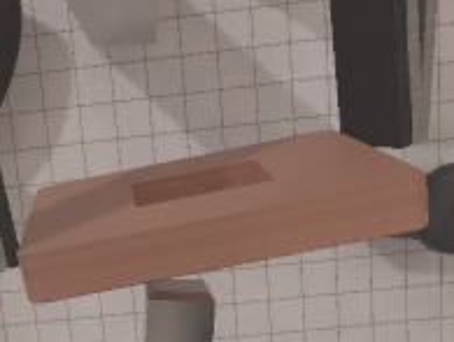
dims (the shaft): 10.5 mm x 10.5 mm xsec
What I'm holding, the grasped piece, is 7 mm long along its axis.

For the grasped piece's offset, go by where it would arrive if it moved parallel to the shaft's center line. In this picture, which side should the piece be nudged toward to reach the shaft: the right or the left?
It should be nudged toward the left.
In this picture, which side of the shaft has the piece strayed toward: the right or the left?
It has strayed toward the right.
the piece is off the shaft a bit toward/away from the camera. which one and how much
away, 5.2 mm
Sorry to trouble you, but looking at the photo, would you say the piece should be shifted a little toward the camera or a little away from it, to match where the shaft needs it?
toward
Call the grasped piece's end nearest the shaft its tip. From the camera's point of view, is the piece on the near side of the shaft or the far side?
The far side.
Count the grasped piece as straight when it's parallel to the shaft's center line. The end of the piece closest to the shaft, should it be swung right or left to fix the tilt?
It should be swung left.
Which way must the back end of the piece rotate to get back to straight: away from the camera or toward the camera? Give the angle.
Away from the camera, 3°
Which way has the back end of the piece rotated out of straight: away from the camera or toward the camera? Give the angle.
Toward the camera, 3°
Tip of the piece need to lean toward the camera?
Yes
